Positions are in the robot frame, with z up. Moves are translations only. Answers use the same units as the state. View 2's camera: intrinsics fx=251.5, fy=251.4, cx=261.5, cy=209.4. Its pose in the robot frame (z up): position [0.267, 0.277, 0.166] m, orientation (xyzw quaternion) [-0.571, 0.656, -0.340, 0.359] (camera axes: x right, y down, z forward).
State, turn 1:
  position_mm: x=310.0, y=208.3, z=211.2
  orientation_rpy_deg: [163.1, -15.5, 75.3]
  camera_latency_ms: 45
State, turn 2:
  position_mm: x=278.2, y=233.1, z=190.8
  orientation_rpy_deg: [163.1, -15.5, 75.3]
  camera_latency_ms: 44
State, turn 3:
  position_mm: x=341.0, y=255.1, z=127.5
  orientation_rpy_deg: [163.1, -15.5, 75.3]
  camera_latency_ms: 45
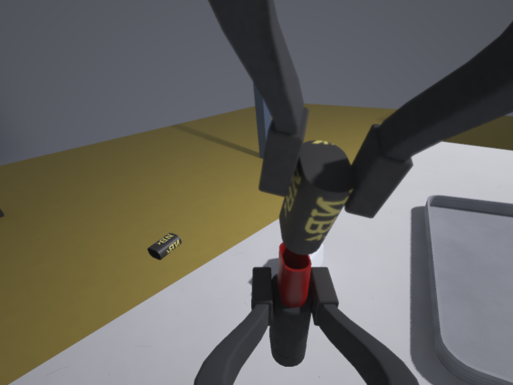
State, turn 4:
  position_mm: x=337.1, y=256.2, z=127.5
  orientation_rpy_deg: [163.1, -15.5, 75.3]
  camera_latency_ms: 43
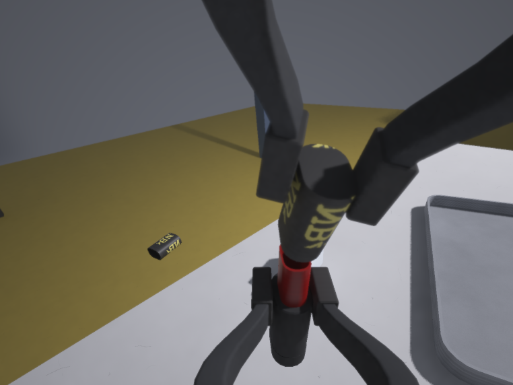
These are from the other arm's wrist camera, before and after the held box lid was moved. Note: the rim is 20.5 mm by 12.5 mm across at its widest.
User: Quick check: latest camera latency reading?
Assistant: 43 ms
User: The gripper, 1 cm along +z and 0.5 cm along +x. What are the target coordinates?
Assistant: x=342.1, y=256.2, z=137.5
